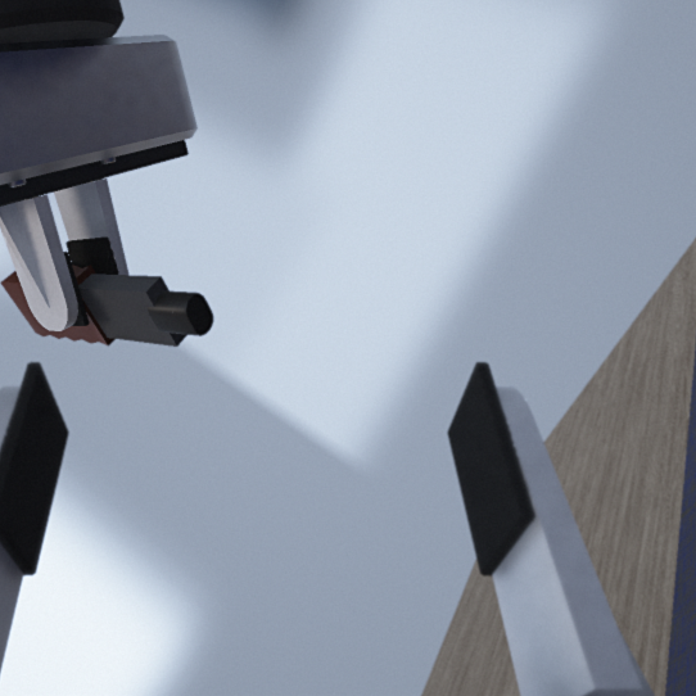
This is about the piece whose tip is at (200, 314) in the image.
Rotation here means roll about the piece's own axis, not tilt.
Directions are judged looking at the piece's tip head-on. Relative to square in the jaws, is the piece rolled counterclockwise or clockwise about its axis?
counterclockwise
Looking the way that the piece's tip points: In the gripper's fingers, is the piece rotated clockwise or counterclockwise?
clockwise
